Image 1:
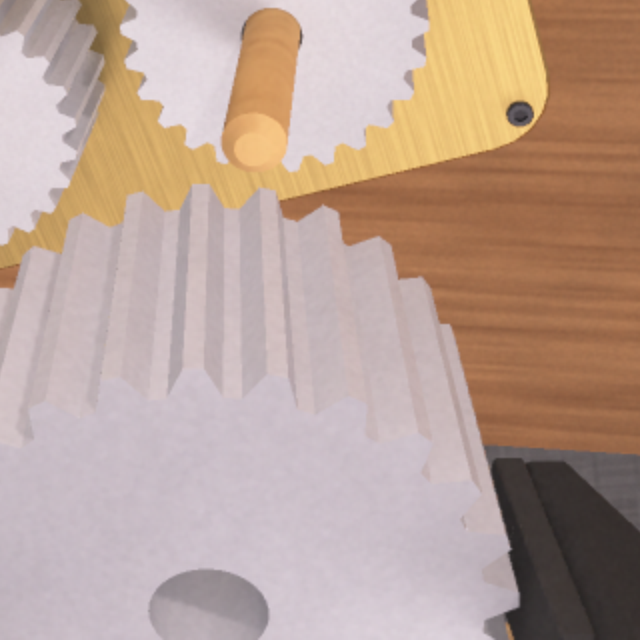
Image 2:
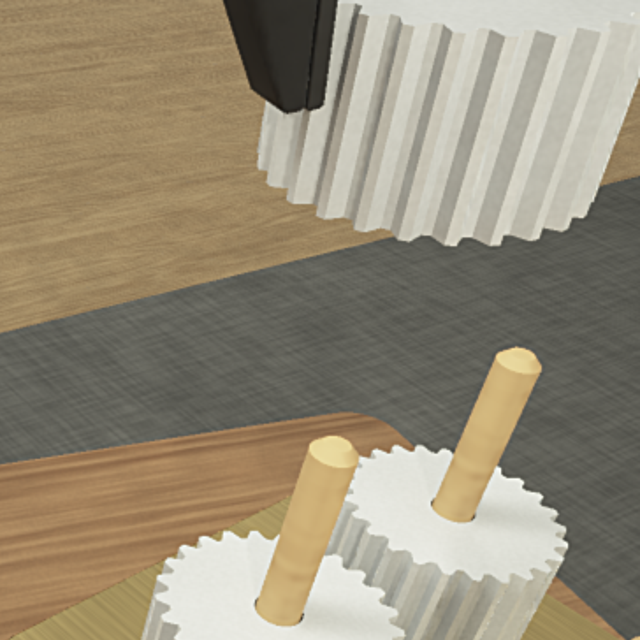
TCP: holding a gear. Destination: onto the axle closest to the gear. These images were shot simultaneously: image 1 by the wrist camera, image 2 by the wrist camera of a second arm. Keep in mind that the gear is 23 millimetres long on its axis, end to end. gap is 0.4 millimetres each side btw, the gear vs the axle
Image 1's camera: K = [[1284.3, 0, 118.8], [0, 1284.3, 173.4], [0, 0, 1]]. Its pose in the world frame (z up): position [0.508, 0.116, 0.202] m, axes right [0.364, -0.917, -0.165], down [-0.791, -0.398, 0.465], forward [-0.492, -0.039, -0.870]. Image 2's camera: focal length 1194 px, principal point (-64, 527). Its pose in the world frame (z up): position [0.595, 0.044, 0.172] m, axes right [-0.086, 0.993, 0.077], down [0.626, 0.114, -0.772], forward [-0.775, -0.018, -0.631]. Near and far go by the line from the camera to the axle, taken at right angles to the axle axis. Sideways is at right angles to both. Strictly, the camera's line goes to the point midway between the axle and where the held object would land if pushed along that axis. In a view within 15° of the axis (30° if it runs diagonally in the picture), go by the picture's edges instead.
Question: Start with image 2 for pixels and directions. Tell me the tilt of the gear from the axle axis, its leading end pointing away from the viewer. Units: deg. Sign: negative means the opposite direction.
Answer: 3.4
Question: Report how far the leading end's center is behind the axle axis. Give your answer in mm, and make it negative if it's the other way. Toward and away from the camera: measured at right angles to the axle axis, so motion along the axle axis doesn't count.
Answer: 2
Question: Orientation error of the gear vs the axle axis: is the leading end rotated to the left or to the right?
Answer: right
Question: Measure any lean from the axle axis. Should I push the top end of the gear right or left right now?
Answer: Right
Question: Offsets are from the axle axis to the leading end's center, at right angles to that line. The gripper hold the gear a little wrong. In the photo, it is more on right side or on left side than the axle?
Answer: Left side
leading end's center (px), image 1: (212, 397)
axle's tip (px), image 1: (252, 149)
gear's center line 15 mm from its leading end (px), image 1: (210, 525)
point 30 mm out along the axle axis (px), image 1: (228, 299)
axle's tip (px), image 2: (337, 443)
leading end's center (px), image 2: (419, 170)
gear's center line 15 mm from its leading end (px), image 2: (451, 50)
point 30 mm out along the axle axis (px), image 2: (403, 258)
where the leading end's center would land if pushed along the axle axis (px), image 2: (328, 433)
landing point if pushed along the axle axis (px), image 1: (249, 171)
